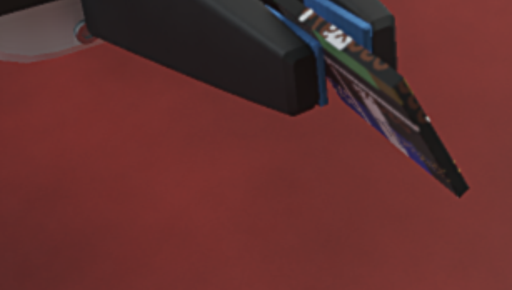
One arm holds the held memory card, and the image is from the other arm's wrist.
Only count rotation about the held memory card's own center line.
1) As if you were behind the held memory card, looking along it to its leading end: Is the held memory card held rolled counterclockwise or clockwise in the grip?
clockwise

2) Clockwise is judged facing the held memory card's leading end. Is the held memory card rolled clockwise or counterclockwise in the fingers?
counterclockwise

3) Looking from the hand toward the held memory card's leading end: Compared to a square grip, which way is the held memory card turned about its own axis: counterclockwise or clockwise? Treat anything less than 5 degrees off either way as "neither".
clockwise
